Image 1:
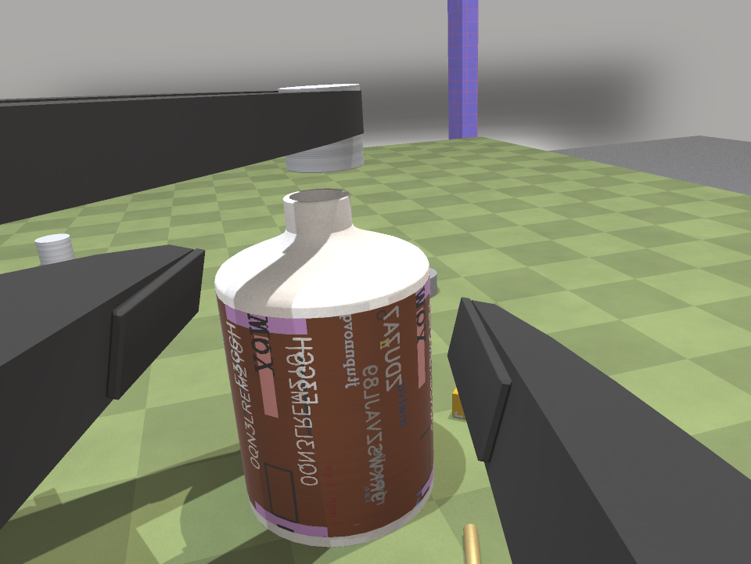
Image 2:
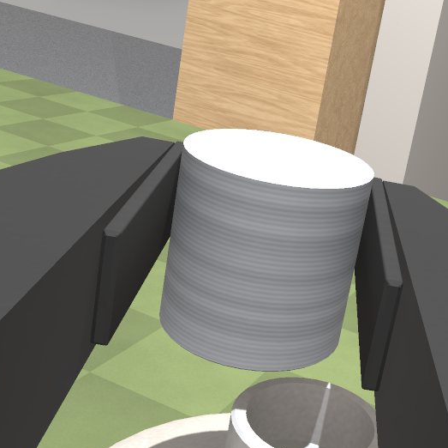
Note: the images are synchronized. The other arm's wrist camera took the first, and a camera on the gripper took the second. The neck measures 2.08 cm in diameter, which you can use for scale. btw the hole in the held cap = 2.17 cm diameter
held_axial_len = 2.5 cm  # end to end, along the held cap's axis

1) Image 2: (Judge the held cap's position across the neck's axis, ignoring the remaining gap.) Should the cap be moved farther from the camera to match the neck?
No

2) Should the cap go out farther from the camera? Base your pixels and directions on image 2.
No

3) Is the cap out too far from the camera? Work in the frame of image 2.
Yes

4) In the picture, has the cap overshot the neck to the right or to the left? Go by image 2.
It has overshot to the left.

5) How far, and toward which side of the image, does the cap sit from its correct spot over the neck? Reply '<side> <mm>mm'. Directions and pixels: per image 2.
left 10.4mm
